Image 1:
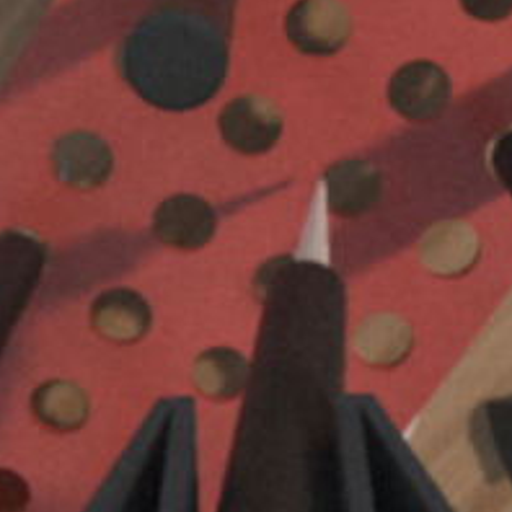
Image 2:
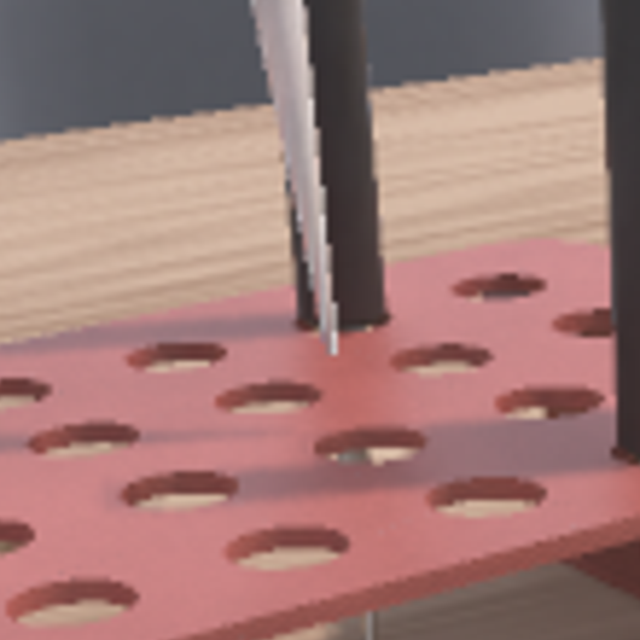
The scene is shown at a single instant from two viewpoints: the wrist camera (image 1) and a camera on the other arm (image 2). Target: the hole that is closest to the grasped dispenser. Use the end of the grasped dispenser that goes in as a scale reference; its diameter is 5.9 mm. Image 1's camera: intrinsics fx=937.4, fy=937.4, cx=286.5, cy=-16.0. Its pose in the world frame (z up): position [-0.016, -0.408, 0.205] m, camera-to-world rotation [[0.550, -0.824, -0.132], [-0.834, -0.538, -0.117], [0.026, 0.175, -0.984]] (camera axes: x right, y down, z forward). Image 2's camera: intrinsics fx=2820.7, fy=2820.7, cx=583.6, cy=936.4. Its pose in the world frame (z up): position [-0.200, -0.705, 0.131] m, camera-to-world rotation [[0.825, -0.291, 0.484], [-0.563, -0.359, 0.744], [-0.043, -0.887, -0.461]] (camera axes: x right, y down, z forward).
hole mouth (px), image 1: (351, 189)
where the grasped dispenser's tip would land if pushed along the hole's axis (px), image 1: (318, 166)
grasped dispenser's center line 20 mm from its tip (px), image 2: (301, 157)
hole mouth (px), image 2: (370, 444)
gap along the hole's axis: 8 mm
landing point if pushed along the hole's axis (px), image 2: (338, 427)
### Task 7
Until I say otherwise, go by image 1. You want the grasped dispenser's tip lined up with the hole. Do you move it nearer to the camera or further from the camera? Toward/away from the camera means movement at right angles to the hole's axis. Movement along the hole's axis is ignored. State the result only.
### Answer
further
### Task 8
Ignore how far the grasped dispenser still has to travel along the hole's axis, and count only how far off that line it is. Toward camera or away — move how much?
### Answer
5 mm away from the camera.
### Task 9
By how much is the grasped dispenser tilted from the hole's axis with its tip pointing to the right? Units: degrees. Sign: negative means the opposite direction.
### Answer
+5
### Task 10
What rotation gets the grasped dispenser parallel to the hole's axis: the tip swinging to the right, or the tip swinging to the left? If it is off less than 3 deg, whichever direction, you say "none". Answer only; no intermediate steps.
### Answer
left
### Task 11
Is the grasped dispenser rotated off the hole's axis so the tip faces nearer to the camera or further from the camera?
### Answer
further
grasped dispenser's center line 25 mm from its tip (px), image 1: (314, 240)
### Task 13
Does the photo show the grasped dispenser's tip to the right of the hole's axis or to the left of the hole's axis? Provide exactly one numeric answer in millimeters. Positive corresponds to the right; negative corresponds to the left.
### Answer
-5
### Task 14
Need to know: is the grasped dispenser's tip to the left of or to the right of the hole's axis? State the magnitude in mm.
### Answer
5 mm left
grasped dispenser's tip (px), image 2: (332, 354)
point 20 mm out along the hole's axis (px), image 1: (362, 237)
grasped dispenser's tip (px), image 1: (321, 183)
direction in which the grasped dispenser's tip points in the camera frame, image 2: [0.12, 0.92, 0.38]
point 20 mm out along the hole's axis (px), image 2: (355, 250)
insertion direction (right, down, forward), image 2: [0.04, 0.89, 0.46]
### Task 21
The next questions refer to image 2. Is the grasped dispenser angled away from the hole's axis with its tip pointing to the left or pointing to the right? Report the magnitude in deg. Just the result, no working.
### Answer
4 deg right
